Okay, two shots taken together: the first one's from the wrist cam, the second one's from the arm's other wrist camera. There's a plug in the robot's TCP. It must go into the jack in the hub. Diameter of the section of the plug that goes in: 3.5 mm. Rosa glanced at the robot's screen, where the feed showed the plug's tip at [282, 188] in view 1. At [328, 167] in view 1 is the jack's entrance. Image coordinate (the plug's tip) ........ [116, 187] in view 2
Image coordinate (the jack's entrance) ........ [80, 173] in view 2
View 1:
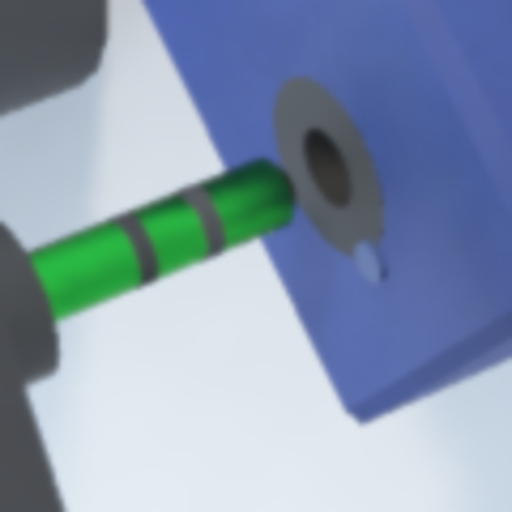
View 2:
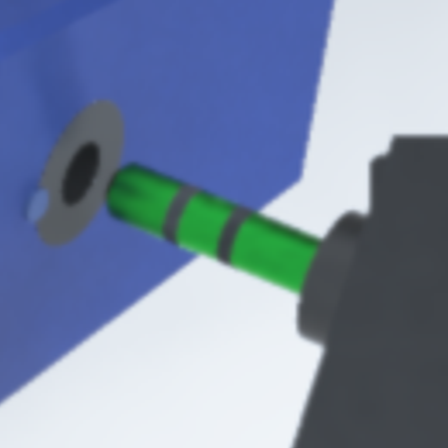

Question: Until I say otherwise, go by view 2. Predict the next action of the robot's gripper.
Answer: It's lined up and straight, so guide it straight in.
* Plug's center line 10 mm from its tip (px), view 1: [95, 265]
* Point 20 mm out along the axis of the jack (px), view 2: [386, 299]
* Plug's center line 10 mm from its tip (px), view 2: [267, 249]
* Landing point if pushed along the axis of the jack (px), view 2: [80, 172]
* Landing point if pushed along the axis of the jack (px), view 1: [327, 169]
